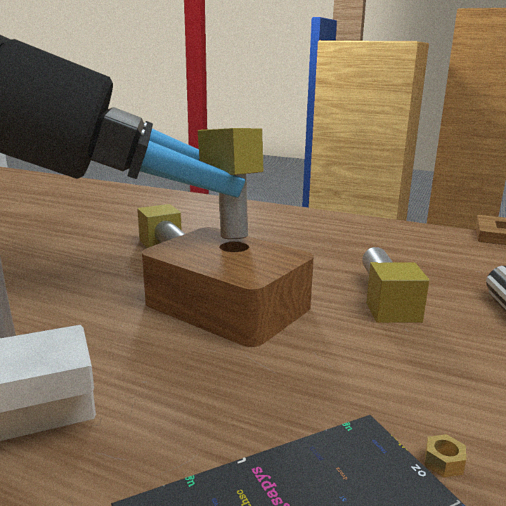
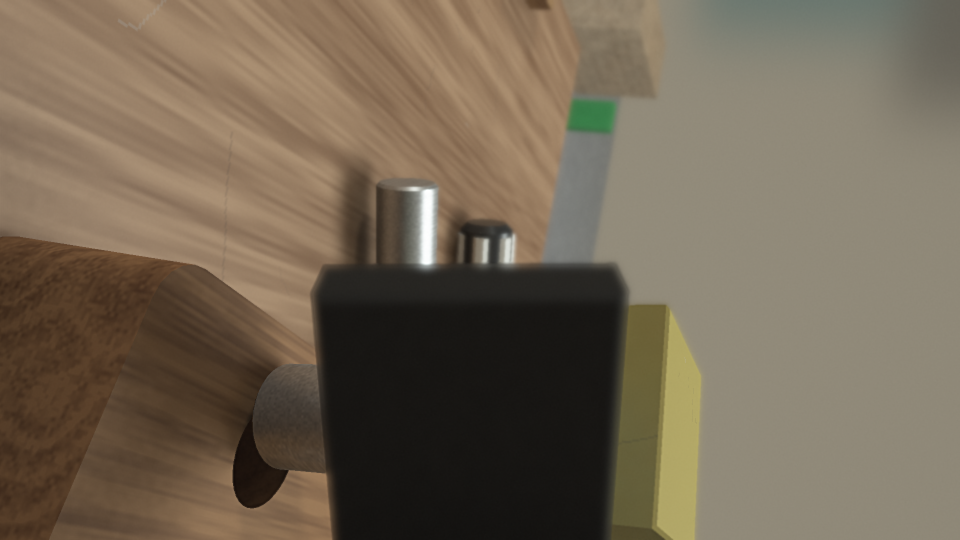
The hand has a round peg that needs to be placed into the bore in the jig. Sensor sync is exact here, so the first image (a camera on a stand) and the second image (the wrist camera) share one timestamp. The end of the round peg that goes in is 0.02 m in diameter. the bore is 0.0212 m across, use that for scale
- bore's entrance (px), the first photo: [234, 246]

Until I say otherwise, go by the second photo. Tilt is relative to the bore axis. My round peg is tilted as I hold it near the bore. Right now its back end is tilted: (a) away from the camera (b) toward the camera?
b

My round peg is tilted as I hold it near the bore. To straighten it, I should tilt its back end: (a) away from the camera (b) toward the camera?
a
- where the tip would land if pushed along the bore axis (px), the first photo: [234, 242]
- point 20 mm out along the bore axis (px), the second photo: [355, 476]
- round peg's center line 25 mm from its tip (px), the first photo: [233, 202]

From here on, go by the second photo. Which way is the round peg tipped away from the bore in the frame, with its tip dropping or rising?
dropping

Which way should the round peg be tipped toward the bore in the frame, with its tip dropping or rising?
rising
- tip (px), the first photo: [234, 237]

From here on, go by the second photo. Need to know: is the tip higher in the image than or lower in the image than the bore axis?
higher

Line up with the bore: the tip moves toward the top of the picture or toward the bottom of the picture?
down
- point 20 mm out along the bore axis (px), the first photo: [234, 220]
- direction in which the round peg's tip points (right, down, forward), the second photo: [-0.91, 0.03, 0.41]
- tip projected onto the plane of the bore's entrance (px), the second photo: [265, 411]
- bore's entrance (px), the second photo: [266, 454]
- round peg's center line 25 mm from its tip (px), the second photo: [395, 422]
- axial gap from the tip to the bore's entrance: 0.0041 m

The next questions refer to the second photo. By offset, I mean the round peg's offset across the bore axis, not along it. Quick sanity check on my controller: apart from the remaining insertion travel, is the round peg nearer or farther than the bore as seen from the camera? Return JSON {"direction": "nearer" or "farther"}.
{"direction": "nearer"}

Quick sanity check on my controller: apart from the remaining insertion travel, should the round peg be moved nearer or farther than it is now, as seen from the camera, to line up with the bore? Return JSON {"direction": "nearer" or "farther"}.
{"direction": "farther"}
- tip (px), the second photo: [283, 415]
